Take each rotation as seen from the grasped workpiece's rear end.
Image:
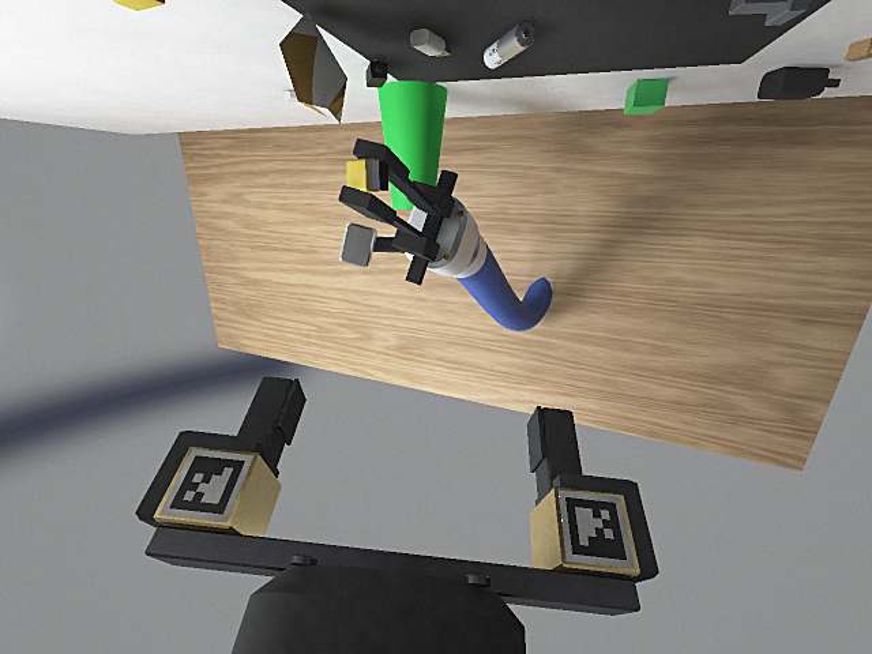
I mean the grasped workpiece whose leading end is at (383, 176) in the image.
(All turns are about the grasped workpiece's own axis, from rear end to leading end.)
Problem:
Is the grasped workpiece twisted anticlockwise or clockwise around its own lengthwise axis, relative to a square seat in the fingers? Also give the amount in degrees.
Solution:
22° clockwise

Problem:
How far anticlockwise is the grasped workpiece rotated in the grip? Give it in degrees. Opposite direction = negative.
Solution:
-22
